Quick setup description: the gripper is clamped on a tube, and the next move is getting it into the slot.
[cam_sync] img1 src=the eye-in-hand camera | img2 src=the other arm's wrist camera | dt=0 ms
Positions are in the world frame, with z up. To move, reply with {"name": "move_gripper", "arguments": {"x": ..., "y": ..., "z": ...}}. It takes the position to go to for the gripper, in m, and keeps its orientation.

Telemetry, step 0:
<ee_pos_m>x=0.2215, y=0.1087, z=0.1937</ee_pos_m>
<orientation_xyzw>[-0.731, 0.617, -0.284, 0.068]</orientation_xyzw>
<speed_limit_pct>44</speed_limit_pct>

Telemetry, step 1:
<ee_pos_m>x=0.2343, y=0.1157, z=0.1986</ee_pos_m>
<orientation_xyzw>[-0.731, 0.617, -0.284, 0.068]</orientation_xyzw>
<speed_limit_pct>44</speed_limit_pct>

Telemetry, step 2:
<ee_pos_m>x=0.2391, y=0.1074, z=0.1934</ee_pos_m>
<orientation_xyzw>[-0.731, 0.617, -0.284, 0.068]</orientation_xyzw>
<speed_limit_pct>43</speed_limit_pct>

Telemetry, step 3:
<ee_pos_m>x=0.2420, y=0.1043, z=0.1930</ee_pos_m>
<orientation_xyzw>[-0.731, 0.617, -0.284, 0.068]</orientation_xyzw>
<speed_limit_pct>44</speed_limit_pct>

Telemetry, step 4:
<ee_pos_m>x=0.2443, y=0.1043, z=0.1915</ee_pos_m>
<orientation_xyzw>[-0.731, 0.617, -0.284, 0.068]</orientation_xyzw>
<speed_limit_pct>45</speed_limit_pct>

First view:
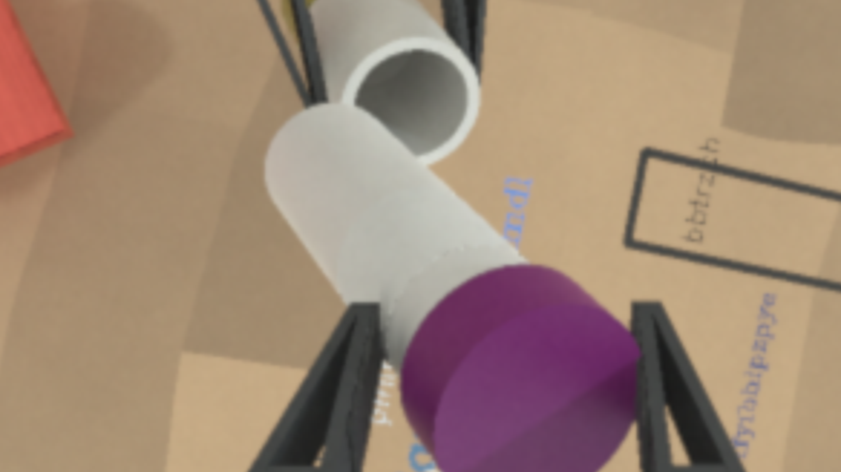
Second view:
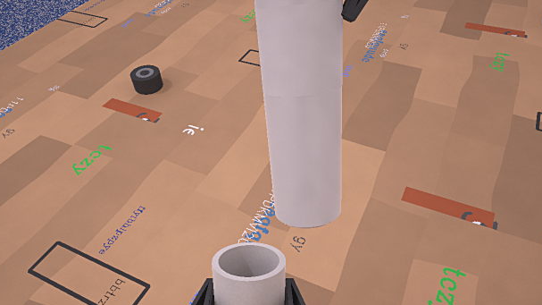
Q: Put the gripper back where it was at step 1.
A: {"name": "move_gripper", "arguments": {"x": 0.2343, "y": 0.1157, "z": 0.1986}}
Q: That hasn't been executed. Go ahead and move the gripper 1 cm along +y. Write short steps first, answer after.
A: Now at x=0.2443, y=0.1043, z=0.1915
Move by x=0.0000, y=0.0100, z=0.0000
x: 0.2443 + 0.0000 = 0.2443
y: 0.1043 + 0.0100 = 0.1143
z: 0.1915 + 0.0000 = 0.1915
Answer: {"name": "move_gripper", "arguments": {"x": 0.2443, "y": 0.1143, "z": 0.1915}}
